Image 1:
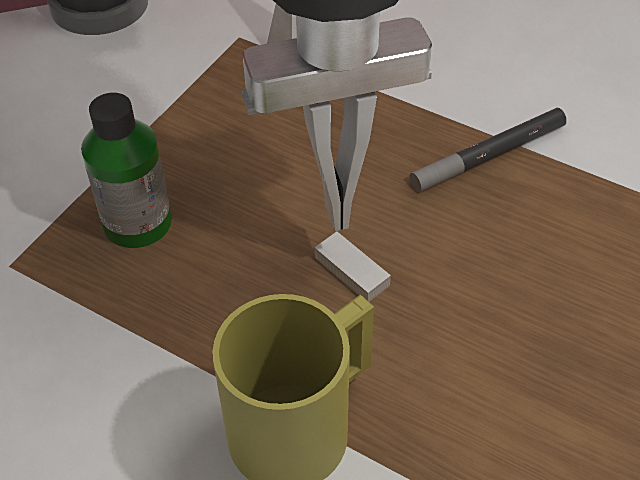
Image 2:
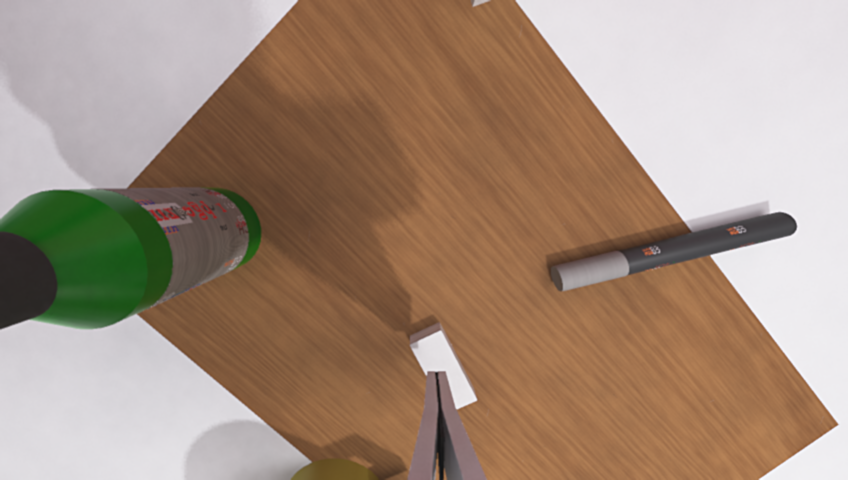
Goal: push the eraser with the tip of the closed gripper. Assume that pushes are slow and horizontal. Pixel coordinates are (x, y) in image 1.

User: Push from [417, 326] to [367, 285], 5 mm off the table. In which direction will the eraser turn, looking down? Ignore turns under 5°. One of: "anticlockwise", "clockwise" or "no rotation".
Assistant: no rotation
